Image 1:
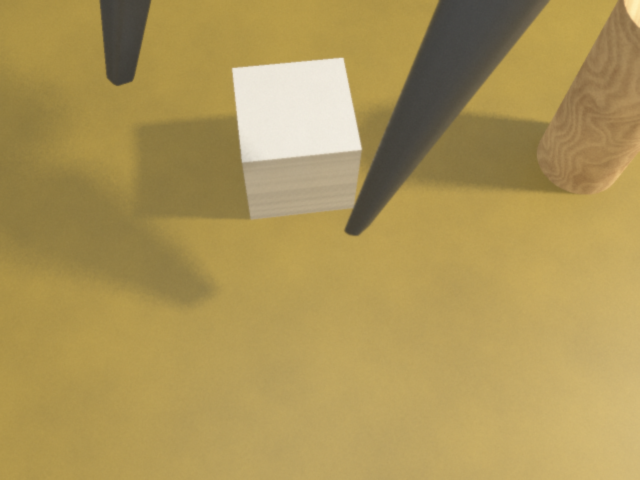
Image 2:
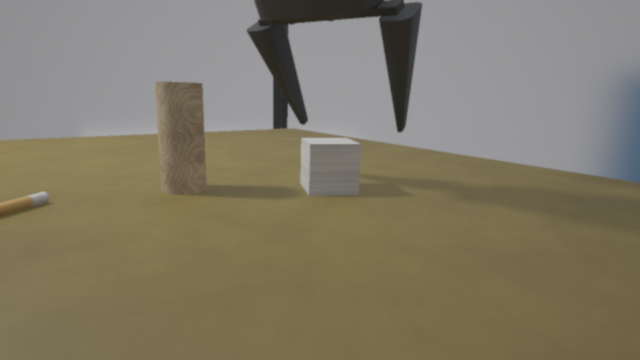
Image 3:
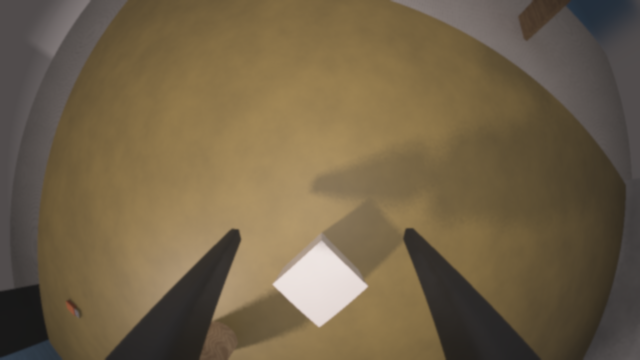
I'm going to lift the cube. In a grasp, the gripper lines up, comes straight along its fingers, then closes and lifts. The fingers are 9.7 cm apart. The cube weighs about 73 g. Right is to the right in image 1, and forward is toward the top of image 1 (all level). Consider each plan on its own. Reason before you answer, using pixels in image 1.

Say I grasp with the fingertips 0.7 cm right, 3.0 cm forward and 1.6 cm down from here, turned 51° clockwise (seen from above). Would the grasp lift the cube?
Open fingertips: (256, 15) and (261, 221)
Their height above the table: 3.8 cm
Way in: clear.
The fingers overlap it by 0.9 cm from their tips.
Width at the pads: 4.3 cm
Once gripped, the pads press on it head-on.
Weight: about 73 g
Center of mass: (295, 141)
The pads can hold that.
Answer: Yes

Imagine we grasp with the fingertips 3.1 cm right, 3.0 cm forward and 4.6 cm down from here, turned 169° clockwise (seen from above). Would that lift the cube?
Open fingertips: (218, 113) and (427, 195)
Their height above the table: 0.9 cm
Way in: clear.
The fingers overlap it by 4.3 cm from their tips.
Width at the pads: 5.9 cm
Once gripped, the pads press on it head-on.
Weight: about 73 g
Center of mass: (295, 141)
The pads can hold that.
Answer: Yes

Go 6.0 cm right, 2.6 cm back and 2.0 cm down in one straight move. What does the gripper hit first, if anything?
Path of the gripper's tip: (231, 151) to (404, 246)
Height above the table: 5.4 cm to 3.4 cm
After 4.2 cm, a finger hits the cube at (238, 126).
Answer: The cube
